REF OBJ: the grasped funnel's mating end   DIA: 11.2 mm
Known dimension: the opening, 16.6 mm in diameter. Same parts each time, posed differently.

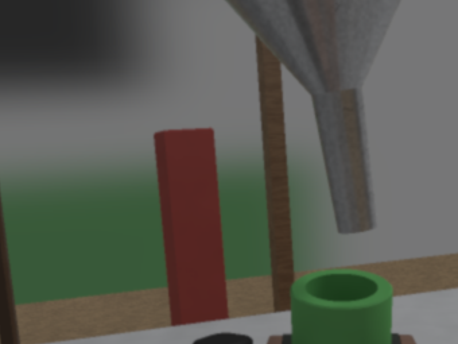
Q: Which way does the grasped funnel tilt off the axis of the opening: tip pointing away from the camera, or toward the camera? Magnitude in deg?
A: 8° toward
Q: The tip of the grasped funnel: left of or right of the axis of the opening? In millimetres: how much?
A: 4 mm right
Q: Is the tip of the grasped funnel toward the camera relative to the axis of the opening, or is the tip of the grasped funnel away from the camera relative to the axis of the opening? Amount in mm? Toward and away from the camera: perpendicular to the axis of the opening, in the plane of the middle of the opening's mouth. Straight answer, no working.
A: 4 mm away
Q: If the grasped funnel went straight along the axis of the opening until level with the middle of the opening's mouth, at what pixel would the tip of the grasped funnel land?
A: (357, 280)

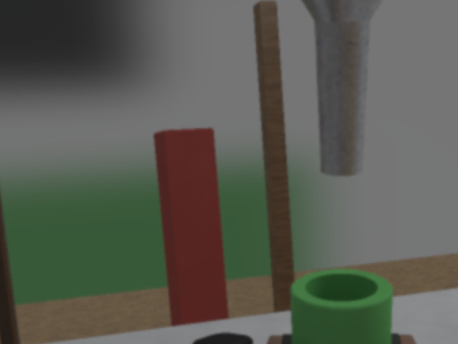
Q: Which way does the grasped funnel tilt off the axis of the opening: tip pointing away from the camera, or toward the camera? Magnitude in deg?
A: 0°
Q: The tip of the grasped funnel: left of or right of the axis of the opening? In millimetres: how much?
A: 0 mm
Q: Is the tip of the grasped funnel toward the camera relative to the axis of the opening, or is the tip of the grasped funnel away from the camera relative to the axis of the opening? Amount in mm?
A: 0 mm
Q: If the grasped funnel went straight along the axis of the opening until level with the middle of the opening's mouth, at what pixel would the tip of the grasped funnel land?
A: (341, 287)

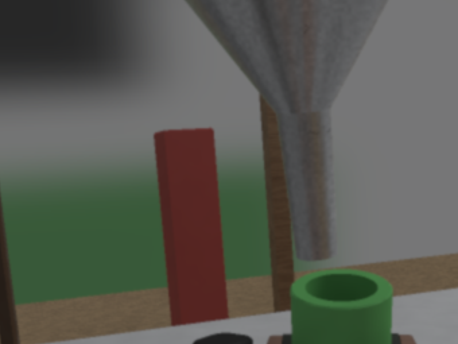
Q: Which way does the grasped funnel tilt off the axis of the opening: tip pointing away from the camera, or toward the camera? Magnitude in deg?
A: 5° toward
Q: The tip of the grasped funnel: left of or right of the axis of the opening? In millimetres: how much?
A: 5 mm left
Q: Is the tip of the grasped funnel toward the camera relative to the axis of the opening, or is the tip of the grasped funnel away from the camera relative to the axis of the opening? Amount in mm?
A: 6 mm toward
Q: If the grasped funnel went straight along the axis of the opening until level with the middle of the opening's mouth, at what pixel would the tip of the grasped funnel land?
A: (317, 297)

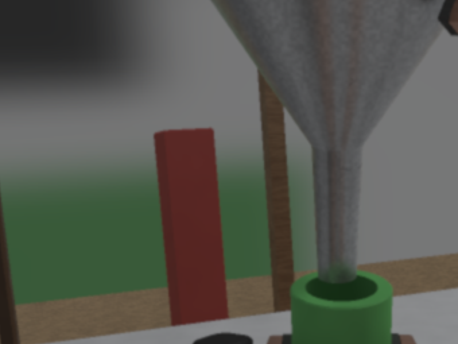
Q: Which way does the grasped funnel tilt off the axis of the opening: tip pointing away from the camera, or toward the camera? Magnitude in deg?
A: 0°
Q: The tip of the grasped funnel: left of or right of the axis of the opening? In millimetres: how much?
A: 1 mm left
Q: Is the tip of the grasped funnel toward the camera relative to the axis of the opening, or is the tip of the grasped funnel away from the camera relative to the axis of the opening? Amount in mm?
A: 4 mm away
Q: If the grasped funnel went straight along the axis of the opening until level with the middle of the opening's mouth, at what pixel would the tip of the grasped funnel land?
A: (337, 279)

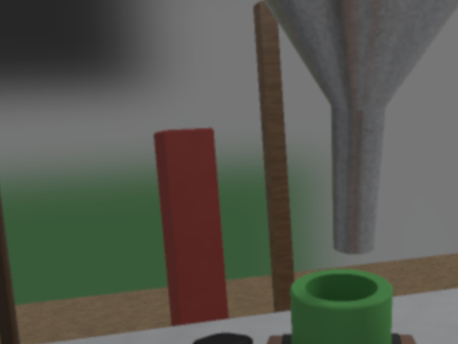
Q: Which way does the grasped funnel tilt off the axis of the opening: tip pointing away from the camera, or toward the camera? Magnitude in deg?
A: 0°
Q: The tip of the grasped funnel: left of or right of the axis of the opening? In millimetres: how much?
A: 3 mm right
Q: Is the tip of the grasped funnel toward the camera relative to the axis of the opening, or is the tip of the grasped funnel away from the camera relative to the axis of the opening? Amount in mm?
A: 3 mm toward
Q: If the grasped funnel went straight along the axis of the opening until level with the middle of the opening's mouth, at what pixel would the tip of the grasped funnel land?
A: (353, 292)

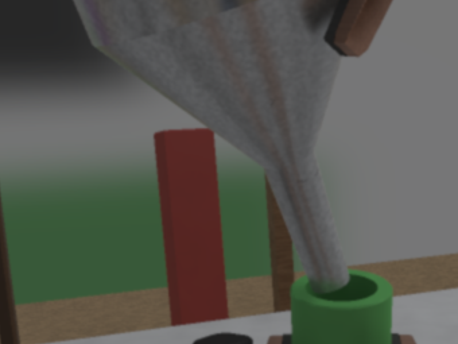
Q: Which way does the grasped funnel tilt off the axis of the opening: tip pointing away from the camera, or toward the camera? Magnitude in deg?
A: 5° away
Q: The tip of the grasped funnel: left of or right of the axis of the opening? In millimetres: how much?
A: 2 mm left
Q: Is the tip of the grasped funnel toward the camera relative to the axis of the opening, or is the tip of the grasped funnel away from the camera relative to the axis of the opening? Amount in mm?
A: 1 mm toward
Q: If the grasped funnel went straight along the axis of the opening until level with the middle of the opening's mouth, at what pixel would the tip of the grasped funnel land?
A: (330, 288)

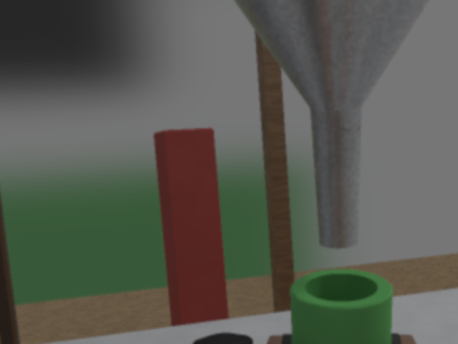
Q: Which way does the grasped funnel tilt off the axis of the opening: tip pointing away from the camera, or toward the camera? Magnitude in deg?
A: 2° toward
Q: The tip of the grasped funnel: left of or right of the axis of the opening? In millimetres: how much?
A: 1 mm left
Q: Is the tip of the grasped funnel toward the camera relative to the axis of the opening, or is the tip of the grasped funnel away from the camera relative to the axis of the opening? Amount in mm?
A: 5 mm away
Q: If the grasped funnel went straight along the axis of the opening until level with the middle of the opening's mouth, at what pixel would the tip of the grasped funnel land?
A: (338, 278)

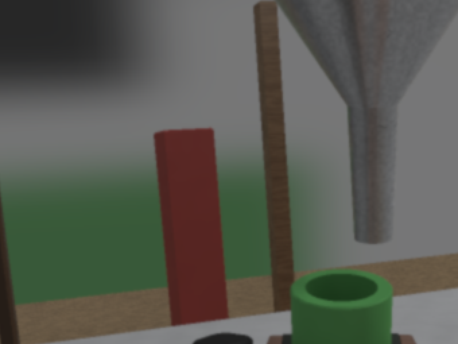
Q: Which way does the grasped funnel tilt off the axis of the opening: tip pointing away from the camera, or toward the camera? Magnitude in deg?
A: 2° toward
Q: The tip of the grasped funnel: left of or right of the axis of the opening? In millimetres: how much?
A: 7 mm right
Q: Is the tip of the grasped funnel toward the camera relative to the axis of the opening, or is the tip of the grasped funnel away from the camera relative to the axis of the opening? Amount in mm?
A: 9 mm away
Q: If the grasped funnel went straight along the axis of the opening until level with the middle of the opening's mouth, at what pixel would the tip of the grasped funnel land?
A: (372, 272)
